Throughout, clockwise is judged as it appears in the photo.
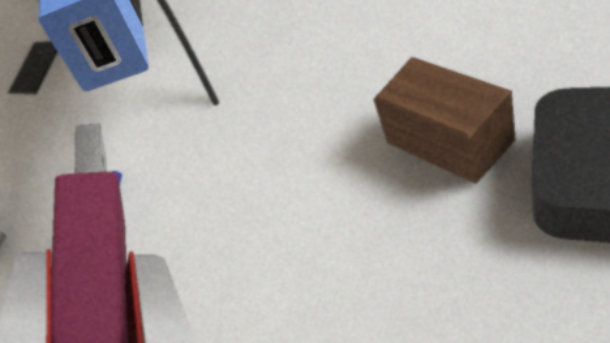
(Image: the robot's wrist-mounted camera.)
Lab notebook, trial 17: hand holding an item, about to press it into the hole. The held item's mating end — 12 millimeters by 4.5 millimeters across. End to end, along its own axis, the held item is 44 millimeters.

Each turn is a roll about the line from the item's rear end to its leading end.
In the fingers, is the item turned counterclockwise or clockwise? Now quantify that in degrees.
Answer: Counterclockwise, 11°
